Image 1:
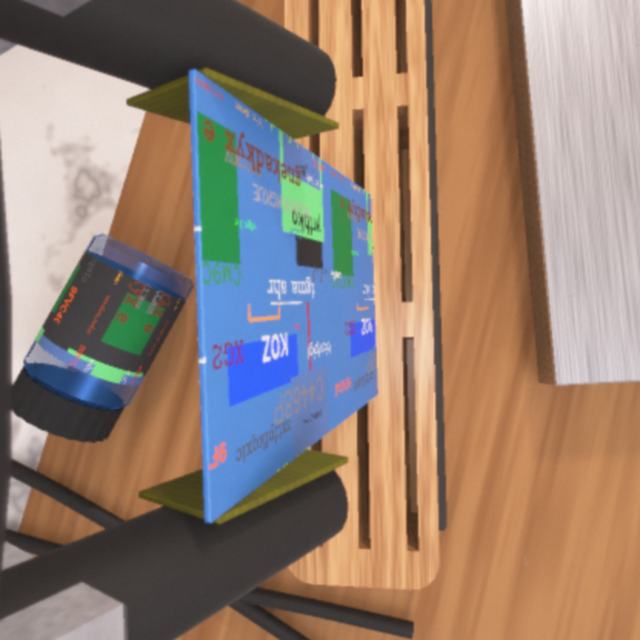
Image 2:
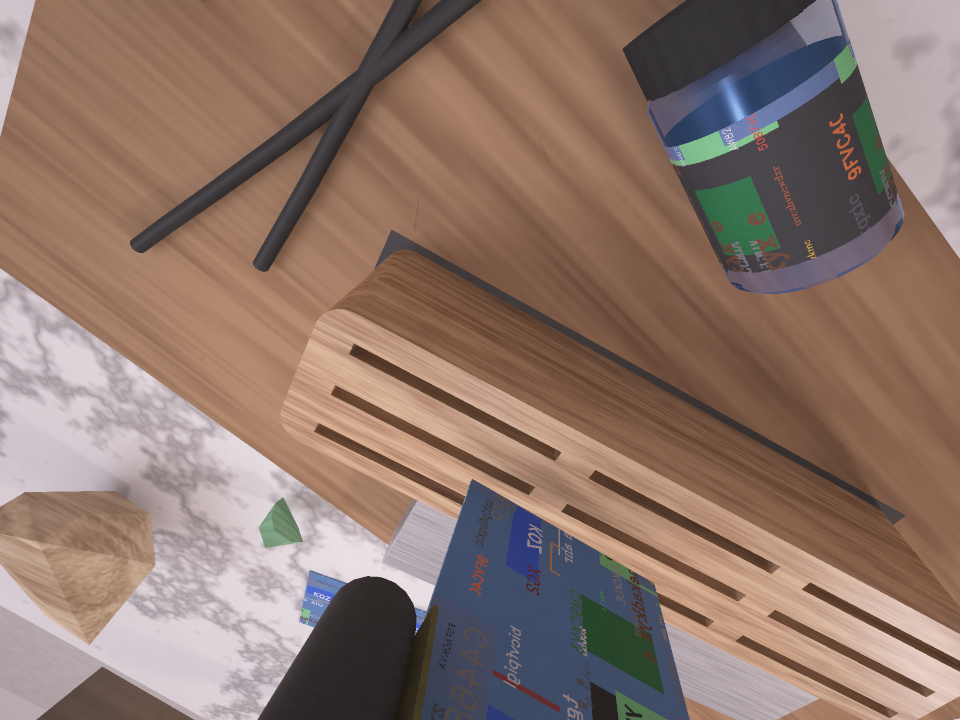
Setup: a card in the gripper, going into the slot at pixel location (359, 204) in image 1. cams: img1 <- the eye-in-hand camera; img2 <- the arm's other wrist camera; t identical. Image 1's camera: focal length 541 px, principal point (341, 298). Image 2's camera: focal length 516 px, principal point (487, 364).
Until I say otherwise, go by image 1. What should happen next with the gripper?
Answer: Tilt the card's back end 8.4 deg right and 5.7 deg up in the image, pivoting on its leading end. Move the card 4.2 mm left and 26.2 mm up in the image. Then push it straight in.
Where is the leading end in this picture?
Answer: (373, 294)
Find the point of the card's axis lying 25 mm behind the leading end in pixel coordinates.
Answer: (346, 294)
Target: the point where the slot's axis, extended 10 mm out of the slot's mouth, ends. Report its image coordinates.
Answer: (354, 194)
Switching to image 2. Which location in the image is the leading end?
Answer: (562, 532)
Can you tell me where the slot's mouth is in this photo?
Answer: (655, 554)
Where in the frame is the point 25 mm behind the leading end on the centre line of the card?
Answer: (563, 601)
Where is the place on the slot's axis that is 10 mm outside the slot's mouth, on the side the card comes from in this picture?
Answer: (662, 584)
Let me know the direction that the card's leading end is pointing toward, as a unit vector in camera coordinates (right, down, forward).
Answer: [0.13, -0.27, 0.95]
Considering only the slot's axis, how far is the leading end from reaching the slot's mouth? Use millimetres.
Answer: 4.2 mm
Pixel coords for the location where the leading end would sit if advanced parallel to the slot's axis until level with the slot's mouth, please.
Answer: (562, 520)
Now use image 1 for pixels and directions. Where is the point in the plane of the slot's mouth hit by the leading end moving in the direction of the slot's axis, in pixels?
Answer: (374, 296)
